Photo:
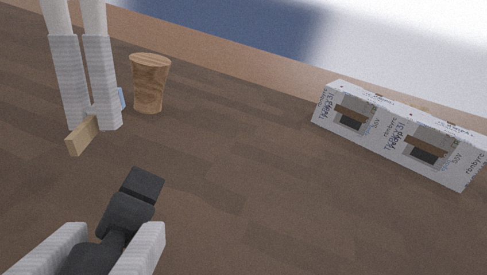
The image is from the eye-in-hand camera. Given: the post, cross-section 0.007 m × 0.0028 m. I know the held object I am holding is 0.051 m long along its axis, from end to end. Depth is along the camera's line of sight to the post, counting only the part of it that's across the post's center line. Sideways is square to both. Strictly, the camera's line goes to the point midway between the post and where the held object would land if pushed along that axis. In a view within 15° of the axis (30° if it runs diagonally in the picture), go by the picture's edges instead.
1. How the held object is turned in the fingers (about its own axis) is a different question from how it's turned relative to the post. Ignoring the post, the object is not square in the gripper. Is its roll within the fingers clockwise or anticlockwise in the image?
Clockwise
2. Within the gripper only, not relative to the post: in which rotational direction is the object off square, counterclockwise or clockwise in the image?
Clockwise
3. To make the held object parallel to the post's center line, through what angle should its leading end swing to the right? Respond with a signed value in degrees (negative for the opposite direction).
-2
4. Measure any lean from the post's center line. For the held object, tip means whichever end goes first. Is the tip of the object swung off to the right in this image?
Yes.
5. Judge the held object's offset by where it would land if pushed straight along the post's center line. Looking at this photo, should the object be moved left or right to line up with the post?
It should be moved left.
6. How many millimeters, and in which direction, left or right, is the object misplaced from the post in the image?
27.1 mm, right
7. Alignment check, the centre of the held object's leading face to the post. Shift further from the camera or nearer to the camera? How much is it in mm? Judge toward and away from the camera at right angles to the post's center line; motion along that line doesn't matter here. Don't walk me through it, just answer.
Nearer, 0.1 mm
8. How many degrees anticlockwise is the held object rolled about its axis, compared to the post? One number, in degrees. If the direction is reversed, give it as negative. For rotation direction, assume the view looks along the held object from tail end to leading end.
-31
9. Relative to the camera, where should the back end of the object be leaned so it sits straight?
Toward the camera
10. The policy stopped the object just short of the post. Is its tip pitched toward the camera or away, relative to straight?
Its tip is pitched toward the camera.
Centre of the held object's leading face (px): (142, 185)
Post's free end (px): (71, 148)
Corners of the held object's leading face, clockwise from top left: (133, 164), (166, 179), (150, 204), (119, 191)
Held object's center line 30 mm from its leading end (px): (104, 259)
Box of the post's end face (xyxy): [64, 139, 78, 156]
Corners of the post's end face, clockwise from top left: (64, 139), (72, 139), (78, 156), (70, 156)
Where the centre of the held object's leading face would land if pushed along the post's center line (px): (143, 183)
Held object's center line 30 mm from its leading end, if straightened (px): (111, 256)
